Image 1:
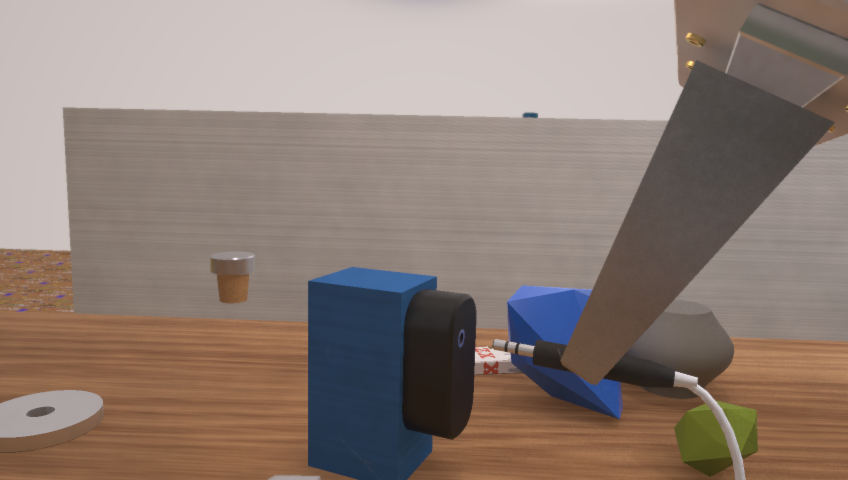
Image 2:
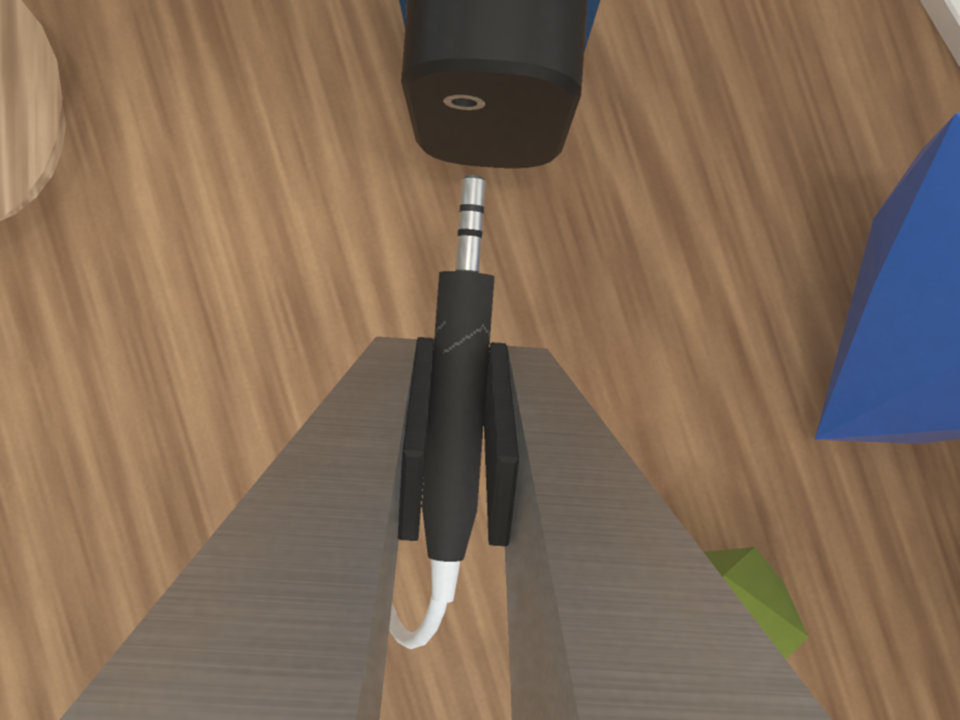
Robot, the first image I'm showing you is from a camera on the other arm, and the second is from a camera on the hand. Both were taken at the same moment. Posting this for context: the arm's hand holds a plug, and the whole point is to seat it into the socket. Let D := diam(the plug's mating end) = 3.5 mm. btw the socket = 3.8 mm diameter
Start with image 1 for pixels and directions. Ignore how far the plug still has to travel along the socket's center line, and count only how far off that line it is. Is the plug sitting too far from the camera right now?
Yes

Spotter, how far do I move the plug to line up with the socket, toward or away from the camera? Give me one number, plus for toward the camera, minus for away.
+2.3 mm

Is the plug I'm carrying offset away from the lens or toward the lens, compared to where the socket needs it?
It's offset away from the lens.

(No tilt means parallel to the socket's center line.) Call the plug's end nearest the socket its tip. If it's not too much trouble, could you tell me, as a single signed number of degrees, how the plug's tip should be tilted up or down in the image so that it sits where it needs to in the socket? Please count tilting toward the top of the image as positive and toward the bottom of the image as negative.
-1.9°

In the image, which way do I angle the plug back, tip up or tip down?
Tip down
